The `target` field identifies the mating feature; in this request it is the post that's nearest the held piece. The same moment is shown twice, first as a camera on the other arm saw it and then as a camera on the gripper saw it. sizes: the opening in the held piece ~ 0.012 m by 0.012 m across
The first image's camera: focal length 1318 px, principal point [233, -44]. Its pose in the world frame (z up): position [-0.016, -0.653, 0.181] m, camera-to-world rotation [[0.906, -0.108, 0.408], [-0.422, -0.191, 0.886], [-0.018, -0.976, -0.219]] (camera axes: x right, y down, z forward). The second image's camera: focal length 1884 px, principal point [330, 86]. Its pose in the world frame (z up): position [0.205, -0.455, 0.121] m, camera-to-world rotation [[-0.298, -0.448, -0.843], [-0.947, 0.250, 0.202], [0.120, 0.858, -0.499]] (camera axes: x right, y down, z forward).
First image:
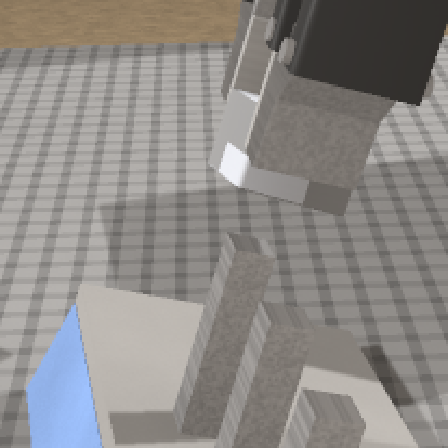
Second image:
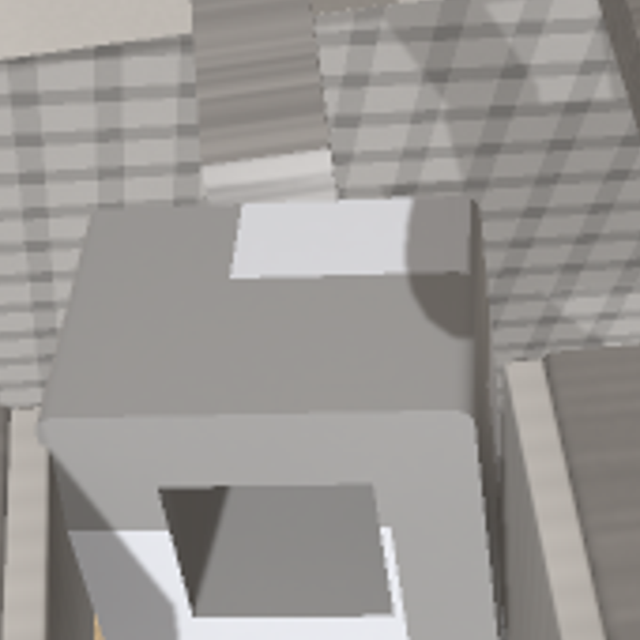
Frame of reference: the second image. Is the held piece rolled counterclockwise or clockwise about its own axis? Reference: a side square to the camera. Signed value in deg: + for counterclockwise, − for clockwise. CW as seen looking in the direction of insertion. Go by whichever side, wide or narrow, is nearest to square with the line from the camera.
12

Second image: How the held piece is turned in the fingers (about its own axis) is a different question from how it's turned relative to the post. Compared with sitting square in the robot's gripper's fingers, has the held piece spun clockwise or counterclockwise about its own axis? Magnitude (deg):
counterclockwise, 5 degrees

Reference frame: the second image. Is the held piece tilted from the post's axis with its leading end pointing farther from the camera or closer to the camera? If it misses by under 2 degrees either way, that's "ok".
farther

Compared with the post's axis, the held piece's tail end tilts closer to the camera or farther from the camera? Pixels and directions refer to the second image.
closer

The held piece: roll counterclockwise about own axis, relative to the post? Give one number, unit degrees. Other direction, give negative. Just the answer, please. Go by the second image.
1

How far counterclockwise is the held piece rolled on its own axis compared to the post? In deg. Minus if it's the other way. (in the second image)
1

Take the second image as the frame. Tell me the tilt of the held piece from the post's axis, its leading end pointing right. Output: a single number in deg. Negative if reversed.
10

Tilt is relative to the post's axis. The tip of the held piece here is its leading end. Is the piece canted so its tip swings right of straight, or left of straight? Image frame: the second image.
Right

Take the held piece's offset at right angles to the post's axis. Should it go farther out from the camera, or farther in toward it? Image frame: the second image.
Farther out from the camera, 0.9 mm.

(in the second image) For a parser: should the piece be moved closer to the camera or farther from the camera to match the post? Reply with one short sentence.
It should be moved farther from the camera.
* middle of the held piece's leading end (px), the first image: [273, 189]
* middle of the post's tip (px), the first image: [251, 244]
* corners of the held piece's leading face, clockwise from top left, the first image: [206, 162], [307, 190], [345, 218], [236, 188]
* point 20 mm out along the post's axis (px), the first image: [278, 155]
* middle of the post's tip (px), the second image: [273, 202]
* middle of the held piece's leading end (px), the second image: [305, 336]
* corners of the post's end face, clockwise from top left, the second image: [200, 166], [330, 148], [342, 236], [219, 253]
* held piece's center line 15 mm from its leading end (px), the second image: [282, 527]
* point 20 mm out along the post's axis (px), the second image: [296, 434]
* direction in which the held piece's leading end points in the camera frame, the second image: [0.08, -0.63, 0.77]
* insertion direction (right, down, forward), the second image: [-0.09, -0.67, 0.74]
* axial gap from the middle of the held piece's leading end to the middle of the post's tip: 13.1 mm
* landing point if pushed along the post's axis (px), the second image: [289, 191]
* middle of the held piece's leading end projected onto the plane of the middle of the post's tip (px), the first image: [256, 247]

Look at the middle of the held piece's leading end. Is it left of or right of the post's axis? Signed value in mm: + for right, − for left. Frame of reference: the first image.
1.2
